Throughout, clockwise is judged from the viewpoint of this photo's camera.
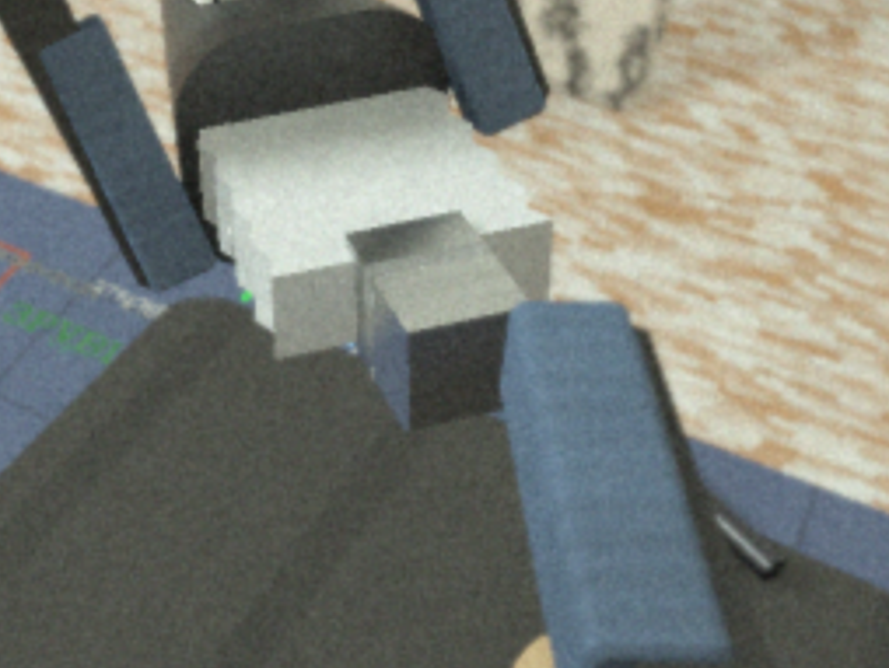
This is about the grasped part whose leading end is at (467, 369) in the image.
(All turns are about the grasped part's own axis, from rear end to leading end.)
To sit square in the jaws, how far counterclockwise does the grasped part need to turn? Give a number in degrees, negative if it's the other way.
+16.7
